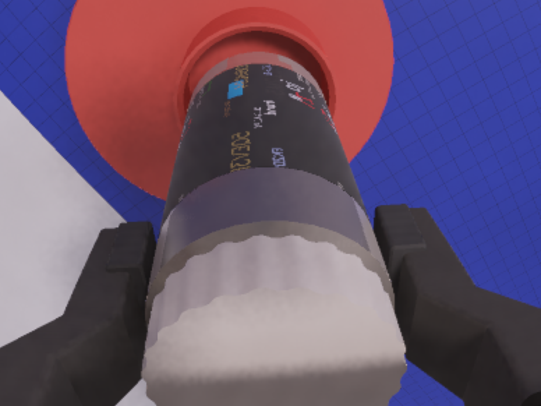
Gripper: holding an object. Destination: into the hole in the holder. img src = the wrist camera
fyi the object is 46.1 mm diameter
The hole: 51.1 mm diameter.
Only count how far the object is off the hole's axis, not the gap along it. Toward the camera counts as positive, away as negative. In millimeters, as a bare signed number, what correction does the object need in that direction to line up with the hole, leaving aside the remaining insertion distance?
1.9
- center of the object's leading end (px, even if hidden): (257, 115)
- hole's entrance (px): (256, 103)
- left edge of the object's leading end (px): (195, 120)
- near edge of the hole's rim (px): (252, 32)
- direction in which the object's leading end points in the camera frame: [-0.09, -0.56, 0.82]
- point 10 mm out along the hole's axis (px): (257, 115)
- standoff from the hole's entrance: 5.9 mm
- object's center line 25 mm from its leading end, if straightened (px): (259, 149)
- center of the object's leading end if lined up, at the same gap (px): (257, 110)
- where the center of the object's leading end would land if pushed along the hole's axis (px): (256, 109)
